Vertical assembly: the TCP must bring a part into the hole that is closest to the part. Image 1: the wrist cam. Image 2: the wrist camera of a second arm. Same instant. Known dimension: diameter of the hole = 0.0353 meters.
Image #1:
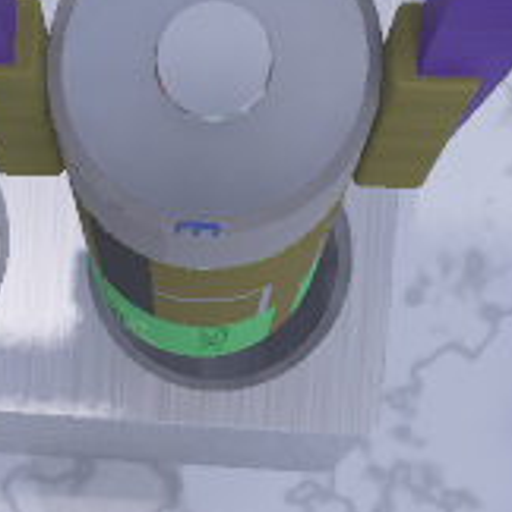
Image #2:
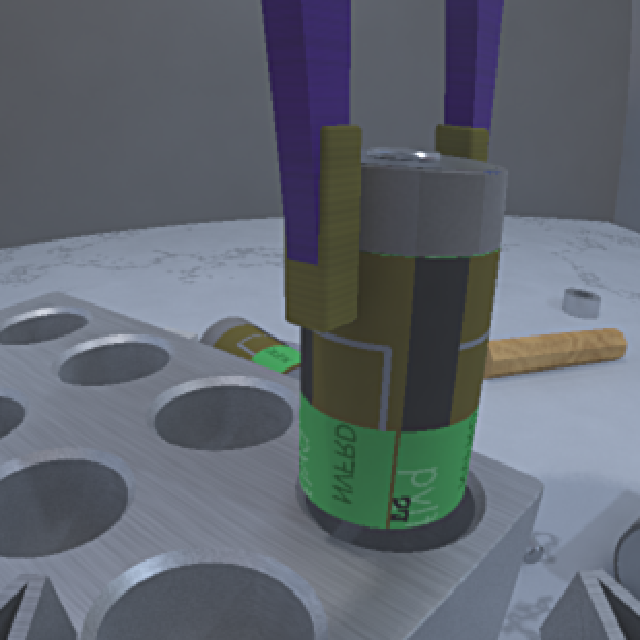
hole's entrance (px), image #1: (219, 258)
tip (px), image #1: (203, 242)
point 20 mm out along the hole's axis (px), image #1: (223, 216)
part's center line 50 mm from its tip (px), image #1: (211, 108)
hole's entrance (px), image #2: (391, 489)
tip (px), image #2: (382, 477)
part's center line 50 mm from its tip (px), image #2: (401, 223)
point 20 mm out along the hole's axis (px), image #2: (400, 401)
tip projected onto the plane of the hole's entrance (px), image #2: (380, 492)
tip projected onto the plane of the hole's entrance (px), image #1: (203, 249)

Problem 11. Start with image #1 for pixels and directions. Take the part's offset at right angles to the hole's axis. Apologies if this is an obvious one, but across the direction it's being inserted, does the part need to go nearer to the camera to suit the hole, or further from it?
nearer

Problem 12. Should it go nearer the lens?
Yes

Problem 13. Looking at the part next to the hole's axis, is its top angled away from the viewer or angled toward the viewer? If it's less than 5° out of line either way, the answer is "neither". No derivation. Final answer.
neither
